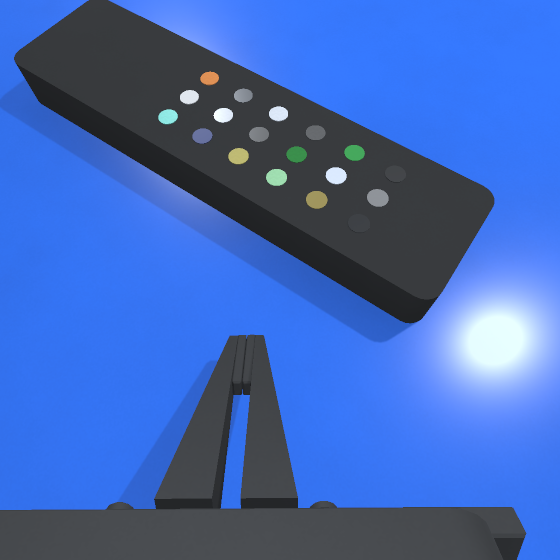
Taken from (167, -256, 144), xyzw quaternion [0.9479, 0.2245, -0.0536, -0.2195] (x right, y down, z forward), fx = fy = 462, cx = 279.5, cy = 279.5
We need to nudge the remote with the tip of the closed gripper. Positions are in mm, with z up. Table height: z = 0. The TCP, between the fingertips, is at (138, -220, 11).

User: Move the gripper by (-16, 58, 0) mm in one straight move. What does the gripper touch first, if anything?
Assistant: The remote

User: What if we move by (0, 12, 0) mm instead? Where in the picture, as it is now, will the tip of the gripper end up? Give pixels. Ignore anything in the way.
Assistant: (265, 307)
